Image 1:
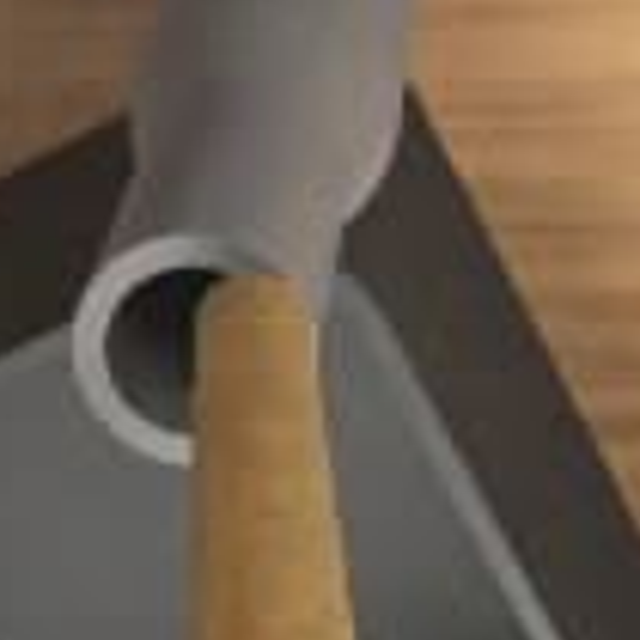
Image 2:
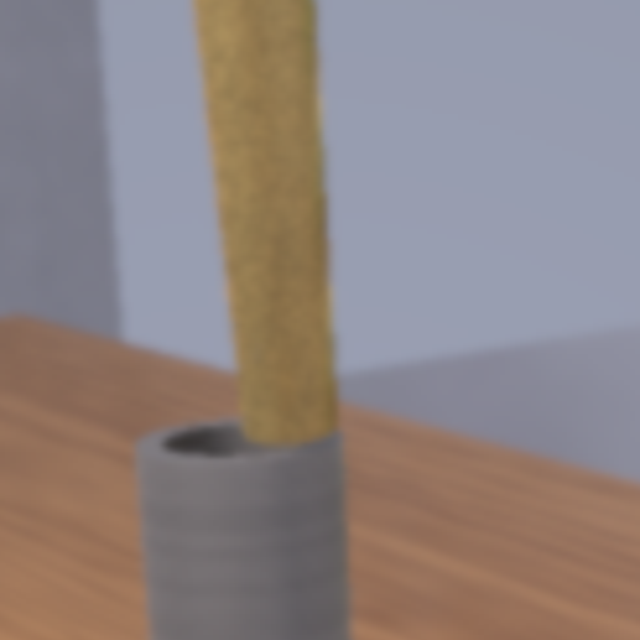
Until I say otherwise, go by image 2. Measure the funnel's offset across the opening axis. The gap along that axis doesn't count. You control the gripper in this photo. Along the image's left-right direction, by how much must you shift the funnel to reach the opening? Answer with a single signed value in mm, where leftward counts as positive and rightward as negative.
+4 mm
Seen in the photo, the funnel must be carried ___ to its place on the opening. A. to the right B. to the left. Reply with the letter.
B
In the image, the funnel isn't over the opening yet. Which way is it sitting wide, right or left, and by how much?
Right, 4 mm
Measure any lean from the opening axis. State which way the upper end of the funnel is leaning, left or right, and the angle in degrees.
Left, 2 degrees
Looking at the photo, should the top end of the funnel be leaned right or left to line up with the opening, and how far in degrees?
Right, 2°
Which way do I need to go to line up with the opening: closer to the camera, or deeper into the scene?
Deeper into the scene.
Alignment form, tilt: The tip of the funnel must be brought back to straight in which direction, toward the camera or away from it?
The tip must be brought back 8° toward the camera.
